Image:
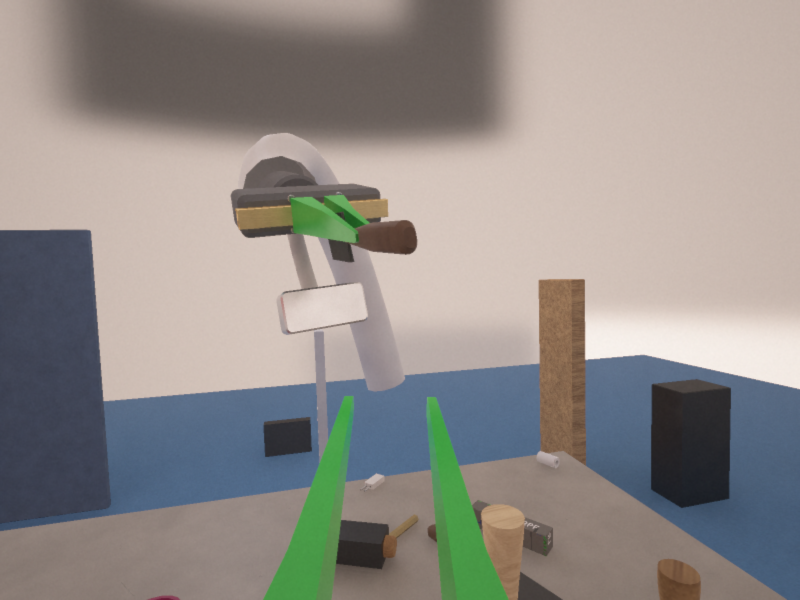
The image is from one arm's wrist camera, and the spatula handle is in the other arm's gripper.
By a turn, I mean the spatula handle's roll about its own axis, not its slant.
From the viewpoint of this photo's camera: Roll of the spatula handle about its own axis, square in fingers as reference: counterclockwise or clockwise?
Counterclockwise
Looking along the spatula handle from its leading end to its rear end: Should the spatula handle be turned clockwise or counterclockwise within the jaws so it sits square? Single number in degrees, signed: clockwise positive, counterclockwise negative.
6
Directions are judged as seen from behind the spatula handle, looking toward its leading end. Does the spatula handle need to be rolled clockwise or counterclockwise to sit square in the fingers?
Counterclockwise
